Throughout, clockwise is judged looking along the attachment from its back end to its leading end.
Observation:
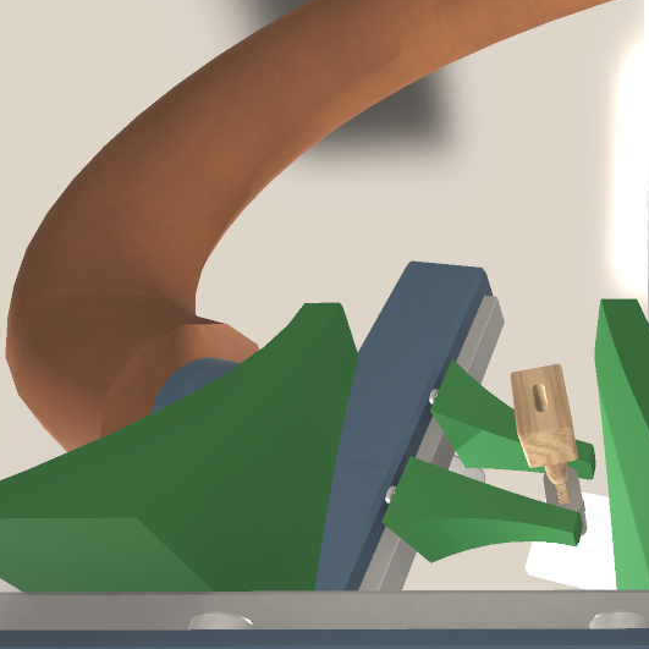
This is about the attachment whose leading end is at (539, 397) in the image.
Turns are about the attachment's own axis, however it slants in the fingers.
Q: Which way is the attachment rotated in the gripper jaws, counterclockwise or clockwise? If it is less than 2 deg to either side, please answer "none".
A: Clockwise

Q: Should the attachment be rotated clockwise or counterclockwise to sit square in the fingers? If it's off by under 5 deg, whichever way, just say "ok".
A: Counterclockwise
